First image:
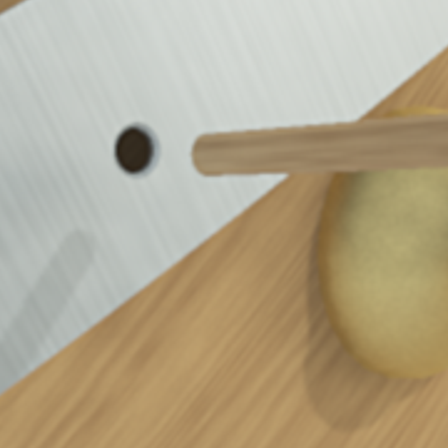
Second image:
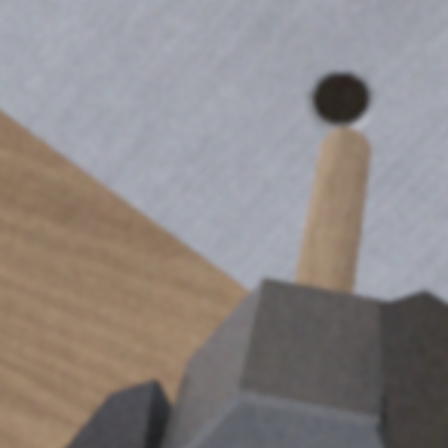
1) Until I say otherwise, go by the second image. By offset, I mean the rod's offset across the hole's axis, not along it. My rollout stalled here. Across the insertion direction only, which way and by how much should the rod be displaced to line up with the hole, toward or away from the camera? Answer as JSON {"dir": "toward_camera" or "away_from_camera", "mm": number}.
{"dir": "away_from_camera", "mm": 0.8}
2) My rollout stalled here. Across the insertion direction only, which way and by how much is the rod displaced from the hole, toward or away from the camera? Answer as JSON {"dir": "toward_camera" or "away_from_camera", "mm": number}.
{"dir": "toward_camera", "mm": 0.8}
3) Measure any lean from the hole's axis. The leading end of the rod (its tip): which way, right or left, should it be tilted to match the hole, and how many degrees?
Left, 4°
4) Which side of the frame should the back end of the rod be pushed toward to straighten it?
Right
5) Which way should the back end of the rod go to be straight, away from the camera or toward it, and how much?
Away from the camera, 4 degrees.
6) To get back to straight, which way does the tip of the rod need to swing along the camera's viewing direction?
Toward the camera
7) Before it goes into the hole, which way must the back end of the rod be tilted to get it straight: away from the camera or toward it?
The back end must be tilted 4° away from the camera.
